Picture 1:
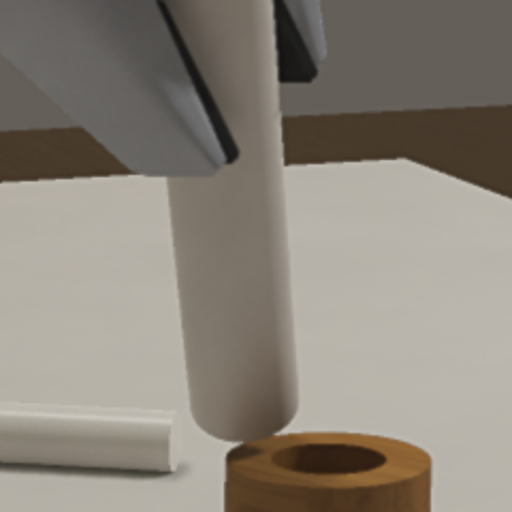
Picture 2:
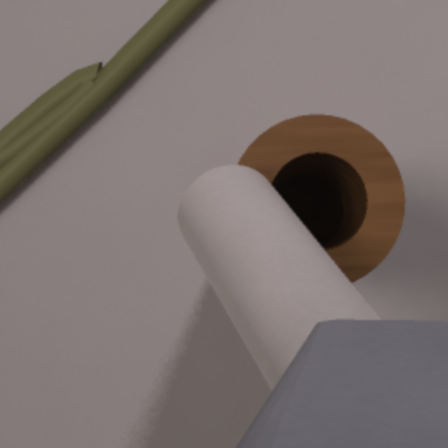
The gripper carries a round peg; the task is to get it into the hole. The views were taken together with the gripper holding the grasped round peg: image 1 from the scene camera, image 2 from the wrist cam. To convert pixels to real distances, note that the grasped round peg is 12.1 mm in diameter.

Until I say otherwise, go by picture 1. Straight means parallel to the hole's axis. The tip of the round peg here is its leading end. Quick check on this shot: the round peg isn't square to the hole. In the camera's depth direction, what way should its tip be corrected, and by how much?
Toward the camera, 33.2°
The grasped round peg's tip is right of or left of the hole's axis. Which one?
Left
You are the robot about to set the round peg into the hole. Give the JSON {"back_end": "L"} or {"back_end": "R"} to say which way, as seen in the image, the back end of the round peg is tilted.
{"back_end": "L"}
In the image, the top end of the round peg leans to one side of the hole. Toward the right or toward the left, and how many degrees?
Toward the left, 3.5°
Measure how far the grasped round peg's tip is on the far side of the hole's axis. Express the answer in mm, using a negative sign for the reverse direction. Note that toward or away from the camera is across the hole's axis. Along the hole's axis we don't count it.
6
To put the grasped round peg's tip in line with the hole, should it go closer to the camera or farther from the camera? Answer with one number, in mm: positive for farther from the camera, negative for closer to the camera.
-6
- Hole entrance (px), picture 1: (328, 458)
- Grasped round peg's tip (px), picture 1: (244, 401)
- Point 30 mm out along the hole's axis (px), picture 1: (333, 186)
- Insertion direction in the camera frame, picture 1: [-0.02, 0.99, 0.12]
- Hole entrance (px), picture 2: (318, 201)
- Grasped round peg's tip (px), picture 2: (227, 211)
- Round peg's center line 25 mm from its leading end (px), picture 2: (299, 315)
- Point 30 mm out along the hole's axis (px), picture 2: (335, 188)
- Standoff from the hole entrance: 5 mm
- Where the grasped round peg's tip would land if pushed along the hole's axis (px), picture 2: (228, 212)
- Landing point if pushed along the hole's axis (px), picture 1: (244, 442)
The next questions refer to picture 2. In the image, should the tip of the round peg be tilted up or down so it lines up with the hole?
down
